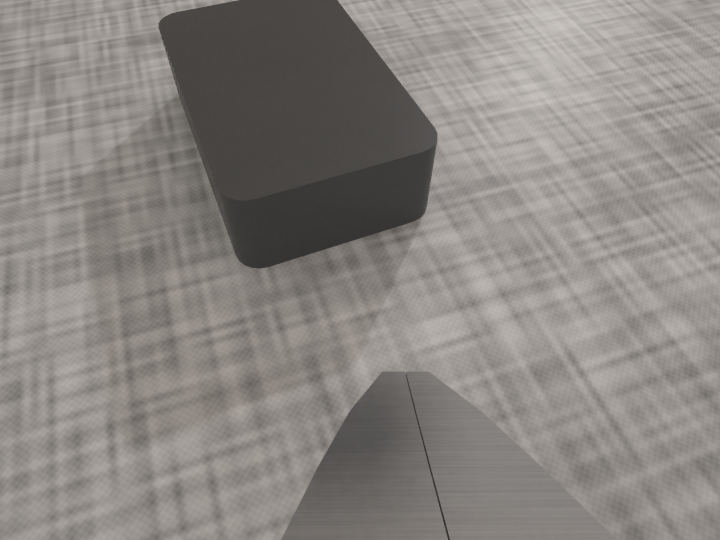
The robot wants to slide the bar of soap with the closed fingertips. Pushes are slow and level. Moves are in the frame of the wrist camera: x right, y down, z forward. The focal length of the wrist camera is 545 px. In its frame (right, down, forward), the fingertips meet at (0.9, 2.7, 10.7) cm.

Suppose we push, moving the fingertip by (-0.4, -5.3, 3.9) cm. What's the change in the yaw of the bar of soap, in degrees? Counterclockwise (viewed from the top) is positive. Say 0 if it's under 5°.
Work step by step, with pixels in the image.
The push goes from (403, 409) to (376, 175).
In the image, it goes mostly up.
The center of mass is at (288, 111). Projected to the push's height, it's at (290, 124).
The push's line passes right of the center of mass.
Pushing up, right of the center of mass, turns it counterclockwise.
Answer: 10

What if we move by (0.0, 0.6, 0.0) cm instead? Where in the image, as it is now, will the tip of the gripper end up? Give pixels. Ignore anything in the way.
(403, 440)

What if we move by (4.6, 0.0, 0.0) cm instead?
(639, 409)

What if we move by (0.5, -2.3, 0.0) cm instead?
(427, 293)
